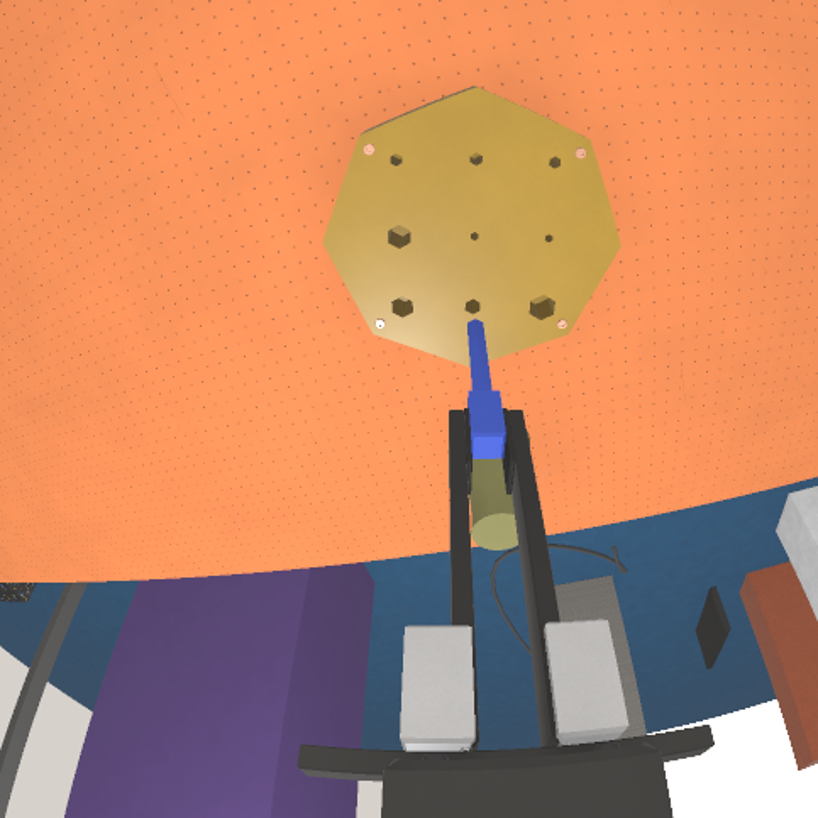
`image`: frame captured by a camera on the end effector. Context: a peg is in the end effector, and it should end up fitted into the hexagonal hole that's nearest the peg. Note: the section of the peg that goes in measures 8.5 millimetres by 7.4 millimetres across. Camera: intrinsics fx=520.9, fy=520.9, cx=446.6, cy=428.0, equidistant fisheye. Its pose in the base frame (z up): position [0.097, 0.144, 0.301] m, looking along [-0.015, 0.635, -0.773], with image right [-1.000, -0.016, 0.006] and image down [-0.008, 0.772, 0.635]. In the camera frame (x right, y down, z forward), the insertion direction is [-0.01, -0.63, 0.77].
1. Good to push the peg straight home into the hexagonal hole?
Yes. It's lined up and straight, so slide it straight in.
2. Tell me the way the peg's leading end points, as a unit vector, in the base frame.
[0.00, -0.01, -1.00]
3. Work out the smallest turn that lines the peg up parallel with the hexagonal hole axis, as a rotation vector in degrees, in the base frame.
[0, 0, 0]
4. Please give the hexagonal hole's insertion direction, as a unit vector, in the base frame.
[0.00, 0.00, -1.00]
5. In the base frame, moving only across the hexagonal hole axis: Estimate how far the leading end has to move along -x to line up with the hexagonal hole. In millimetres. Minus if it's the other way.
-0.1
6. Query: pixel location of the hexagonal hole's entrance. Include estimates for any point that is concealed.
[472, 306]
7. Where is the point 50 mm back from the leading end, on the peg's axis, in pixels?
[481, 387]
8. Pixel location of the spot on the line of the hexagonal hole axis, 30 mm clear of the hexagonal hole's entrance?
[475, 335]
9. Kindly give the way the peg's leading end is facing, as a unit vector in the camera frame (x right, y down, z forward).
[-0.01, -0.64, 0.77]
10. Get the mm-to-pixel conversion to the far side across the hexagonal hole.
1.7
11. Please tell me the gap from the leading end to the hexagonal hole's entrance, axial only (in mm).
21.5 mm
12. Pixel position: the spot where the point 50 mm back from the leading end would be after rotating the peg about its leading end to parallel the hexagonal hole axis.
[481, 386]
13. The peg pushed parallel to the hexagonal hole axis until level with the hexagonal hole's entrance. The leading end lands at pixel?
[473, 306]
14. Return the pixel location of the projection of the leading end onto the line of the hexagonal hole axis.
[475, 326]
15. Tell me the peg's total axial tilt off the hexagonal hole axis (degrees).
0°
